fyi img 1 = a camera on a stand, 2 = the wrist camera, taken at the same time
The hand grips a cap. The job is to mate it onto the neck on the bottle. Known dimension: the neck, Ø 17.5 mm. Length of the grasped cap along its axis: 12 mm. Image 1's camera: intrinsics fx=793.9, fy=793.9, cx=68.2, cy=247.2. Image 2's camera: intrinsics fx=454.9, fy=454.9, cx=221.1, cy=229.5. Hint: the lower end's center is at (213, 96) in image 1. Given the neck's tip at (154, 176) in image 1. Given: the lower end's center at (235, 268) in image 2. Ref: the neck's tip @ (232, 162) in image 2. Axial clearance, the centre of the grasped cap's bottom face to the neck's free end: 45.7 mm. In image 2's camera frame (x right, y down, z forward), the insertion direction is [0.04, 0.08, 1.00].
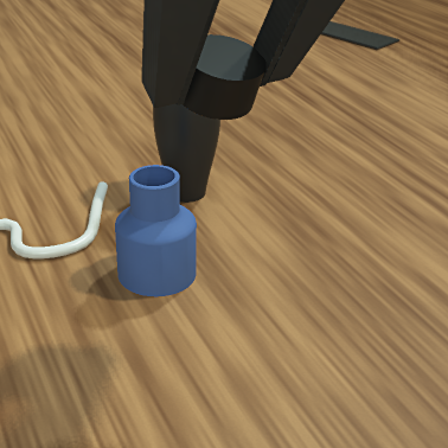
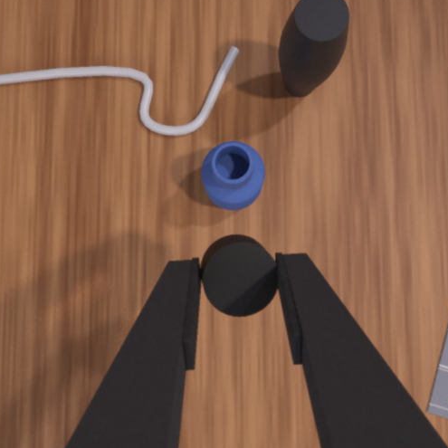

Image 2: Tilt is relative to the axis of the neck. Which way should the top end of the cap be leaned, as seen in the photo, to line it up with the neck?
Left
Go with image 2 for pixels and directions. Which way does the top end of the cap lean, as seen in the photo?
Right
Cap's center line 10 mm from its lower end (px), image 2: (240, 277)
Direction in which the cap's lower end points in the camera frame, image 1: [-0.12, 0.70, 0.70]
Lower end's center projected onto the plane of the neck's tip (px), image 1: (210, 238)
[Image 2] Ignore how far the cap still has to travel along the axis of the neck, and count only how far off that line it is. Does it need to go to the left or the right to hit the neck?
left
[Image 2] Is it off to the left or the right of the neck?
right
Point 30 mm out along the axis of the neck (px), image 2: (231, 142)
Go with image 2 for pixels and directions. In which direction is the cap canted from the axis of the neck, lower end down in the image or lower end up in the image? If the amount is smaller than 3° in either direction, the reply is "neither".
Up
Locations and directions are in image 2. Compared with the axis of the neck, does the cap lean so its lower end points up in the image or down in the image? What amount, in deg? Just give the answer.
15° up
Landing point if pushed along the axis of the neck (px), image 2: (236, 268)
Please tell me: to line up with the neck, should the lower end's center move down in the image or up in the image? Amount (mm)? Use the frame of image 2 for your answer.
44 mm up
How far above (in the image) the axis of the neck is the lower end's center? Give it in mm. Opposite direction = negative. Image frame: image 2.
-44
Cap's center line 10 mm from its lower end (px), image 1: (222, 64)
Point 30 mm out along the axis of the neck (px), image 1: (151, 95)
